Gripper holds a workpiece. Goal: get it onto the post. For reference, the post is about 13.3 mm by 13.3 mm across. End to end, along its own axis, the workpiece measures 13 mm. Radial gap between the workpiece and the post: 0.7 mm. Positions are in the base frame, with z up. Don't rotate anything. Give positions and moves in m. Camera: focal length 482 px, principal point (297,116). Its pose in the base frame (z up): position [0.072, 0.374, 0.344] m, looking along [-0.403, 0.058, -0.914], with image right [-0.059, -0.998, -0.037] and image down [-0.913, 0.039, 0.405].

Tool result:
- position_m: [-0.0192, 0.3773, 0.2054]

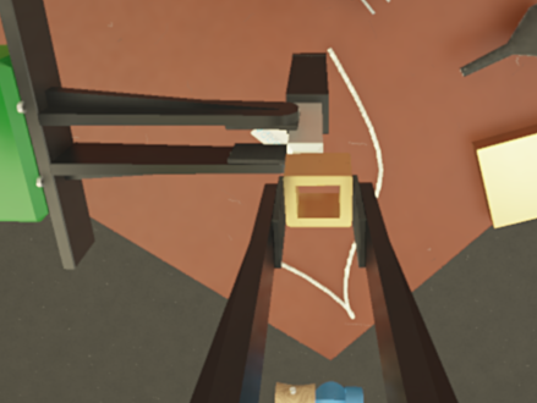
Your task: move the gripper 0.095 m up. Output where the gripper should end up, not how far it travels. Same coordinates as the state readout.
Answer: [-0.0192, 0.3773, 0.3004]
